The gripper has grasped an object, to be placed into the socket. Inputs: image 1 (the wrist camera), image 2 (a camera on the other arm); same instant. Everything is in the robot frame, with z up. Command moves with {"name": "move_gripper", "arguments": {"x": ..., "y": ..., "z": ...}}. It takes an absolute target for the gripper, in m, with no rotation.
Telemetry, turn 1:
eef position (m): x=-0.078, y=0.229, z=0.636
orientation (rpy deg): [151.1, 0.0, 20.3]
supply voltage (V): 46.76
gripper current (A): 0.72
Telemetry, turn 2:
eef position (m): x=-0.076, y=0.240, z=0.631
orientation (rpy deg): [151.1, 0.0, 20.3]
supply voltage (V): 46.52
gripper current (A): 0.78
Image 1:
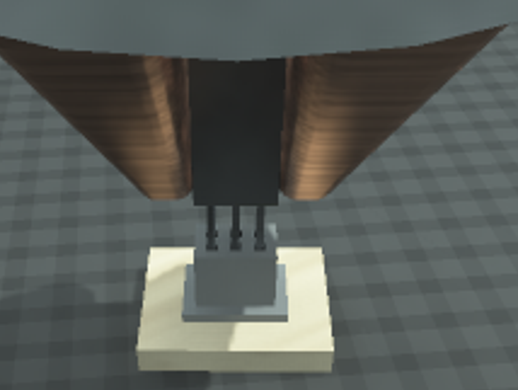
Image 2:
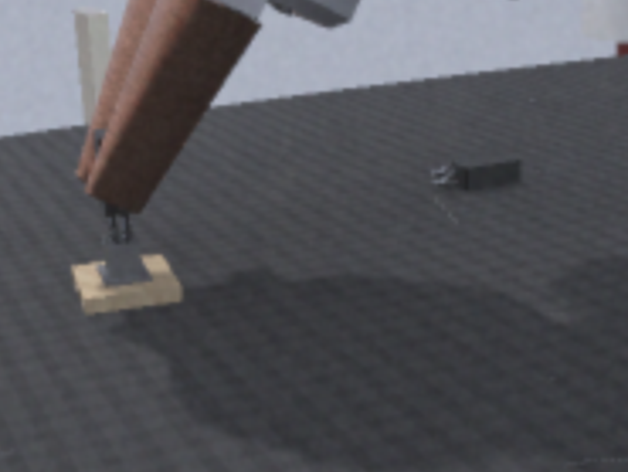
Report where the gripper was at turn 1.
x=-0.078, y=0.229, z=0.636
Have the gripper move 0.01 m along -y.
{"name": "move_gripper", "arguments": {"x": -0.076, "y": 0.230, "z": 0.631}}
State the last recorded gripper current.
0.78 A
